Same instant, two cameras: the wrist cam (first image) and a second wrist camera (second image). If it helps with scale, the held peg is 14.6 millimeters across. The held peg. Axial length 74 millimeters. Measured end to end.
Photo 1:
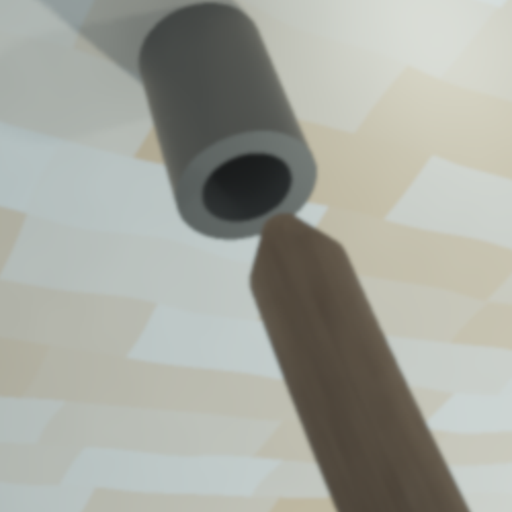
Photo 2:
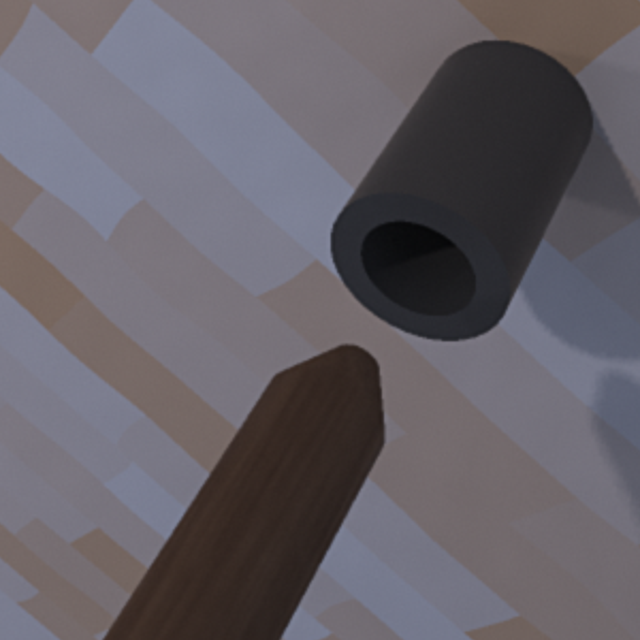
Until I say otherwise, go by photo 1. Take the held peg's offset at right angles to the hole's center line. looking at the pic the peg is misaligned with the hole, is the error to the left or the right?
to the right
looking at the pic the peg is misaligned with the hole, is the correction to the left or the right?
to the left
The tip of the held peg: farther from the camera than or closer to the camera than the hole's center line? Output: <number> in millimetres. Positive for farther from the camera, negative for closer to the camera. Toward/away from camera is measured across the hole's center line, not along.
-4
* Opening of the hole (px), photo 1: x=247, y=188
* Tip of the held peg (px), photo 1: x=280, y=227
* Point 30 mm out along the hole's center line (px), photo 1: x=304, y=336
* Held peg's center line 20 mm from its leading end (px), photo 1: x=323, y=332
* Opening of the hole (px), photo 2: x=417, y=269
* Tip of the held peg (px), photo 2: x=356, y=362
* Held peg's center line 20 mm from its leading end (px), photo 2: x=281, y=489
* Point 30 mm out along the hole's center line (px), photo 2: x=312, y=449
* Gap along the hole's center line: 13 mm
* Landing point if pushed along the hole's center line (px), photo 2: x=399, y=289
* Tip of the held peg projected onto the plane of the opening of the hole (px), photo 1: x=257, y=165
